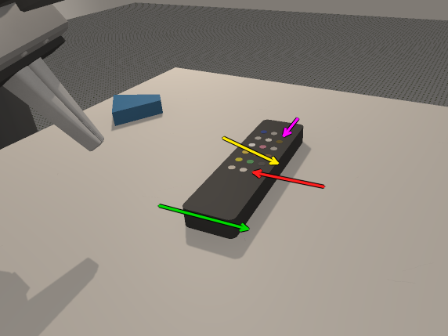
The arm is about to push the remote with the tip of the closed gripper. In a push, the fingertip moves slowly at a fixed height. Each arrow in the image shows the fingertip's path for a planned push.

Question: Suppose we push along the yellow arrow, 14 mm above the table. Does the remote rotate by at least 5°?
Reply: Yes.

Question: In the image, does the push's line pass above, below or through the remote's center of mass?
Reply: Above it

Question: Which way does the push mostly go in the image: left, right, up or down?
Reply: right

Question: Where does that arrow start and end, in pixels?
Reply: From (223, 137) to (277, 163)
